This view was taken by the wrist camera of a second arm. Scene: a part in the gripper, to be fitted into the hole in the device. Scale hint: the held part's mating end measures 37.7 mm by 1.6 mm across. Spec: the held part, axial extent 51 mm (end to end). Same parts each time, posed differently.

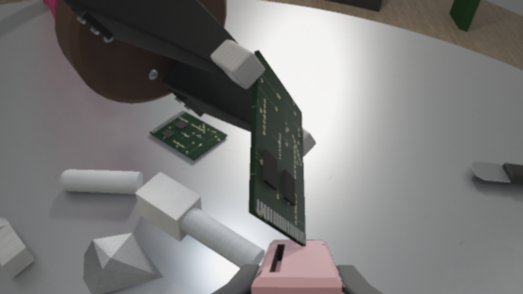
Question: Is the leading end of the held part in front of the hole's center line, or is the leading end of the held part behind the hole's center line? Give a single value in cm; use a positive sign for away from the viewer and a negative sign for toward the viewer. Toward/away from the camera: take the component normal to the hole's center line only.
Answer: -0.24

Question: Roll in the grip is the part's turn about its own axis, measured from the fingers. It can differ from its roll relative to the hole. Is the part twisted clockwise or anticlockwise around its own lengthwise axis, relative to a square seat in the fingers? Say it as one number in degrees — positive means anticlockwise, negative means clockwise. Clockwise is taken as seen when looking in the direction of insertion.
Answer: 0

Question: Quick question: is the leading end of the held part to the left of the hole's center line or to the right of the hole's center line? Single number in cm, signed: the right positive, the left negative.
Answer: 0.09

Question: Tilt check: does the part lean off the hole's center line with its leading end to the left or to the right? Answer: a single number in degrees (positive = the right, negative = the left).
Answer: 0
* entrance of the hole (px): x=278, y=255
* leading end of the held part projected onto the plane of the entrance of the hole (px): x=281, y=257

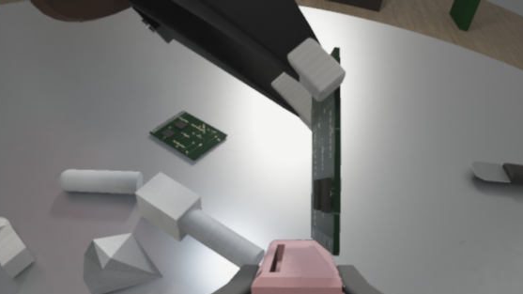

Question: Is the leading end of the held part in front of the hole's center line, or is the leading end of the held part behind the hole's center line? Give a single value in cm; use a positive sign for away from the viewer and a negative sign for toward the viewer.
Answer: -0.07

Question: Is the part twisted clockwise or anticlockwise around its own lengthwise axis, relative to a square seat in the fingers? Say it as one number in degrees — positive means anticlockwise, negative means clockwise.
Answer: 6

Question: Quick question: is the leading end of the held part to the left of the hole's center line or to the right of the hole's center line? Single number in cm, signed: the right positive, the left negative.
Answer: 1.27

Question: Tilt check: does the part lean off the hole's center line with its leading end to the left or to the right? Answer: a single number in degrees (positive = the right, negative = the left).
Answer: 0
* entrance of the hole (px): x=278, y=255
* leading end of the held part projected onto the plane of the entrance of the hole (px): x=322, y=256

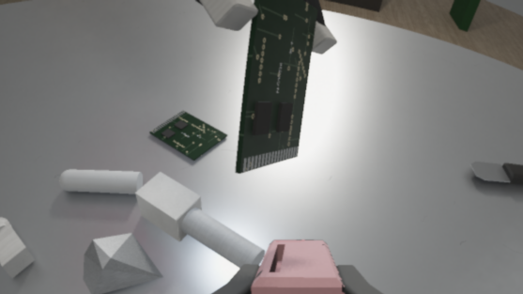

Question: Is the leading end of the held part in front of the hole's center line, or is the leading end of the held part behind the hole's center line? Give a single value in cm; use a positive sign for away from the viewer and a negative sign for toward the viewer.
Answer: 0.70

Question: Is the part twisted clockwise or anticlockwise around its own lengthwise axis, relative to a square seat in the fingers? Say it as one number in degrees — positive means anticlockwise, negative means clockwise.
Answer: 7

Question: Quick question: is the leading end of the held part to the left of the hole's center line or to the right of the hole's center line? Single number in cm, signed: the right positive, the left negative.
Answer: -0.23

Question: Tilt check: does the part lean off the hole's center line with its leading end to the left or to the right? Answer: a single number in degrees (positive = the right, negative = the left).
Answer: -6
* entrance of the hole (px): x=278, y=255
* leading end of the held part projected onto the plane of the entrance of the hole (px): x=270, y=251

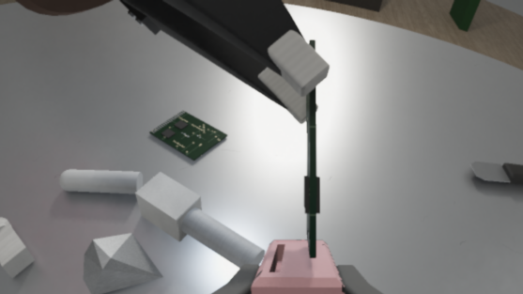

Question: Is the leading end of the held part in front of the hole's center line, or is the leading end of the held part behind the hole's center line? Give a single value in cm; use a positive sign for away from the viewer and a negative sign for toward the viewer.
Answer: -0.27

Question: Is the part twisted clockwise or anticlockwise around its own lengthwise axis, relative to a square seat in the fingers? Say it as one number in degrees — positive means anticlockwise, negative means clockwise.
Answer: 0

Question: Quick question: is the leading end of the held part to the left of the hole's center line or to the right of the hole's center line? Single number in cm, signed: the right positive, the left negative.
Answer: 0.91

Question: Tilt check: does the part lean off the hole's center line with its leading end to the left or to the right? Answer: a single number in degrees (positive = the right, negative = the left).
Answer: 0
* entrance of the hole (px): x=278, y=255
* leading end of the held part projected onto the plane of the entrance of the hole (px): x=310, y=257

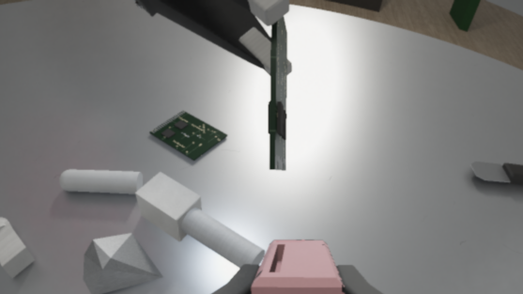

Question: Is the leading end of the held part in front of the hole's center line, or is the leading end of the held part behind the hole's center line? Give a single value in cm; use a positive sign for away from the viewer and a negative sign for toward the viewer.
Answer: 0.96

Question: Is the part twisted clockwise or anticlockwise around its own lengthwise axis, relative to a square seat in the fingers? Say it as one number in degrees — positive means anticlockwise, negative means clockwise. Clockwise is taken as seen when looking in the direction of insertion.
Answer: -3

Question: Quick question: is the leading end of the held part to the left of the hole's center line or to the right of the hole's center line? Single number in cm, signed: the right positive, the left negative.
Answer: 0.01

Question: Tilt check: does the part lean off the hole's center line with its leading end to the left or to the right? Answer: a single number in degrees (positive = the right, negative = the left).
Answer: 0
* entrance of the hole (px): x=278, y=255
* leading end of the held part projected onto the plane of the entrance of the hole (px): x=278, y=249

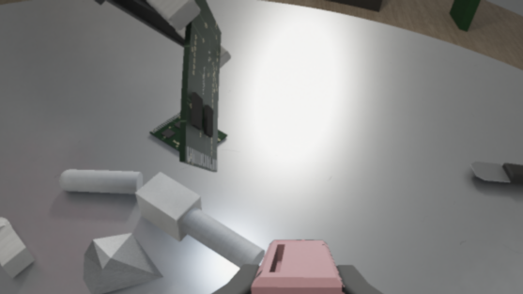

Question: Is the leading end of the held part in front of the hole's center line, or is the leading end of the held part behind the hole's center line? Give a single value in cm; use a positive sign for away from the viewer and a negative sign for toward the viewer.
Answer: 0.44

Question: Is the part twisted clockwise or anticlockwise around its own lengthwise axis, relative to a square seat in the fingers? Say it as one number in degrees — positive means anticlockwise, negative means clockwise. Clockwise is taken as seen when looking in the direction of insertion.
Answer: 0

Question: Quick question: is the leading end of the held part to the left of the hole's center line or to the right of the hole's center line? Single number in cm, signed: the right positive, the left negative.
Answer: -2.22

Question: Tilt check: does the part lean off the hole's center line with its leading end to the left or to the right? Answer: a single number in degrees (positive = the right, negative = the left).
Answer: -1
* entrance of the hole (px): x=278, y=255
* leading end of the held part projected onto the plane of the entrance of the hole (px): x=203, y=254

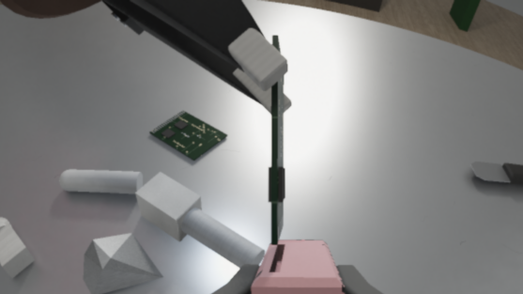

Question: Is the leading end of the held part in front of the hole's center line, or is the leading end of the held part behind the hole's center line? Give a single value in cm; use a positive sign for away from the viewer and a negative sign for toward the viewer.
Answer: 0.00

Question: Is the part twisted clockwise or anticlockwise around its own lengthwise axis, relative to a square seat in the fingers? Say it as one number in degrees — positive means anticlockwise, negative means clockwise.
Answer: 0

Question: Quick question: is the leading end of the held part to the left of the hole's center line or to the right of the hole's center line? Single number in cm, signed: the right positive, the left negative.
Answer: 0.00

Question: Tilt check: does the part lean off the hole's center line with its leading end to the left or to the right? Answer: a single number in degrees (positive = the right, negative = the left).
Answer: 0
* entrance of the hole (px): x=278, y=255
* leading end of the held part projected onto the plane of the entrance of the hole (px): x=278, y=255

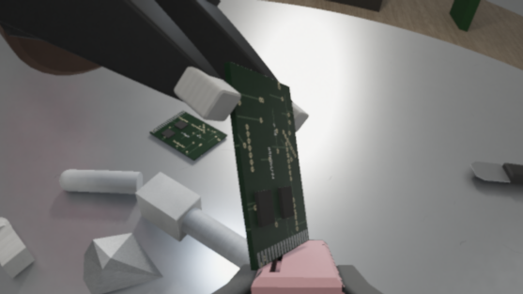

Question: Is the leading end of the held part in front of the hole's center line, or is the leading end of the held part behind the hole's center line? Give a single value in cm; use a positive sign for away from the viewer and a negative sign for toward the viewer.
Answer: -0.15

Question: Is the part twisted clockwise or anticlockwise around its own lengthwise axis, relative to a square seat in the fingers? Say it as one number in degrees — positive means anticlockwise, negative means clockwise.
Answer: 0

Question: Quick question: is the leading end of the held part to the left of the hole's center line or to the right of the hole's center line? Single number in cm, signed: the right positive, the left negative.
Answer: 0.17

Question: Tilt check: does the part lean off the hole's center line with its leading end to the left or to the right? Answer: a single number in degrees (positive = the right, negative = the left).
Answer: 7
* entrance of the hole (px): x=278, y=255
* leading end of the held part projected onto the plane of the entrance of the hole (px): x=284, y=256
